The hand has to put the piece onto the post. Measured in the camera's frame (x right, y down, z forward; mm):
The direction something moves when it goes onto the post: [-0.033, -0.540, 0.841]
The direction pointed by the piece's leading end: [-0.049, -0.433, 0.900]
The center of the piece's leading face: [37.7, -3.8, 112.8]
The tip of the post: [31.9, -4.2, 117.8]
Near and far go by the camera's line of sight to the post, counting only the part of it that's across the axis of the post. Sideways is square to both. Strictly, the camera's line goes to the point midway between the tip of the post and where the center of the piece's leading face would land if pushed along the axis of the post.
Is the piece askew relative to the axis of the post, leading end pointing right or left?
Left
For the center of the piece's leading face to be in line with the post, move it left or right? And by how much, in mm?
Left, 6.0 mm
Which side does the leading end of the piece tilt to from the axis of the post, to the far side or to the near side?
Far side
